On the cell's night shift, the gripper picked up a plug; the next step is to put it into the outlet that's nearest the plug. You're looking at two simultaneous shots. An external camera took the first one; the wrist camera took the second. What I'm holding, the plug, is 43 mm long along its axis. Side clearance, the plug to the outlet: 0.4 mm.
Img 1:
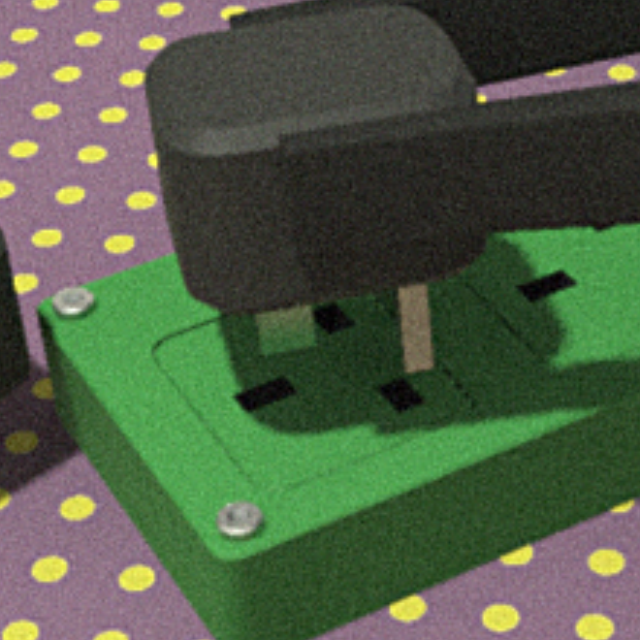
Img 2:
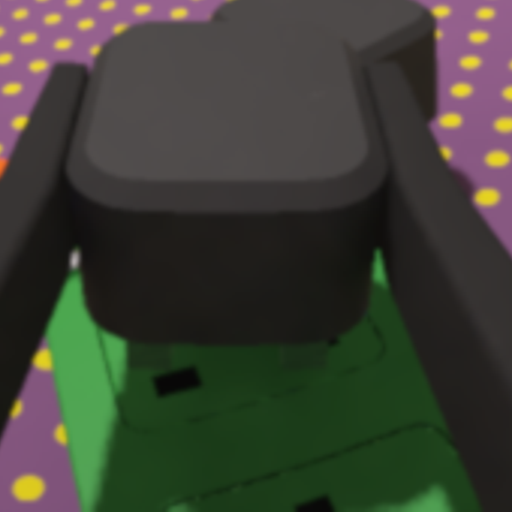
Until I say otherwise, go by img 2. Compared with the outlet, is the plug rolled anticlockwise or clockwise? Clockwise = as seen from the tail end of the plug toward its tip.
clockwise
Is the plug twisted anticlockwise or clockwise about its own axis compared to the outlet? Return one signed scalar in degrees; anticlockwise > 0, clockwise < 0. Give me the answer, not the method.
-16
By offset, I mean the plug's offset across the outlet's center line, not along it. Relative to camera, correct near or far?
Far
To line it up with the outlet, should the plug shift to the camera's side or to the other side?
the other side
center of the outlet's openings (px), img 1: [309, 377]
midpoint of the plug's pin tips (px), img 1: [336, 337]
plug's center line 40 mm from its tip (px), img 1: [307, 87]
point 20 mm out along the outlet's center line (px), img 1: [299, 268]
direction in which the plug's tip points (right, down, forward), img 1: [0.08, 0.81, 0.59]
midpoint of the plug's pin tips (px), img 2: [226, 317]
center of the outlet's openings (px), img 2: [228, 322]
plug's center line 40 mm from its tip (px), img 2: [226, 111]
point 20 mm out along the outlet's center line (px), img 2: [211, 236]
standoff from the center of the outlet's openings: 6.2 mm
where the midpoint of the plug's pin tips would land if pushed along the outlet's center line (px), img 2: [231, 342]
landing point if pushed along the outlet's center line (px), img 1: [339, 369]
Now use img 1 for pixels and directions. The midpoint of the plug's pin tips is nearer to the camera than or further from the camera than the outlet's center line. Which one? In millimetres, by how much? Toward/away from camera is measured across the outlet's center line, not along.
further, 1.1 mm
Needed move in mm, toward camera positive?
1.1 mm
